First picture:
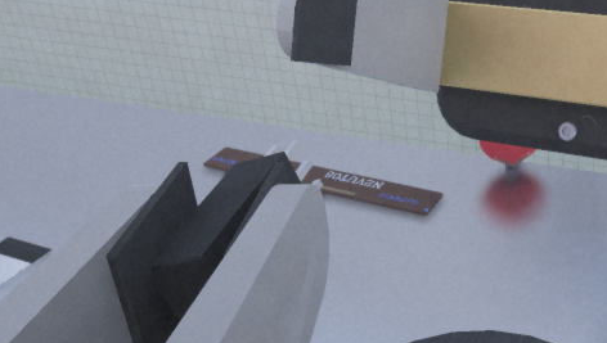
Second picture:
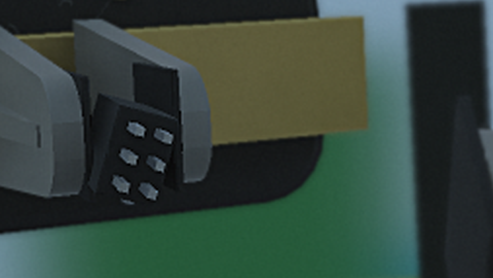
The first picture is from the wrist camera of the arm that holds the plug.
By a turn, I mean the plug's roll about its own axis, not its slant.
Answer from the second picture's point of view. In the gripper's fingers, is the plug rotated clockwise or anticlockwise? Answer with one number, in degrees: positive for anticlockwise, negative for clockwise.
-18.9
